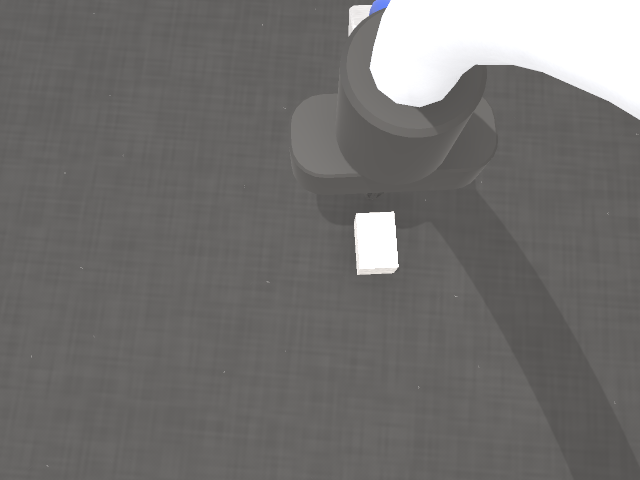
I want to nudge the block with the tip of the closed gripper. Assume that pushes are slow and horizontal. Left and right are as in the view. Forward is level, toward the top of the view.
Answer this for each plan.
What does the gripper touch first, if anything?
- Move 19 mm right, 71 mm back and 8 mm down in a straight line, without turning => The block
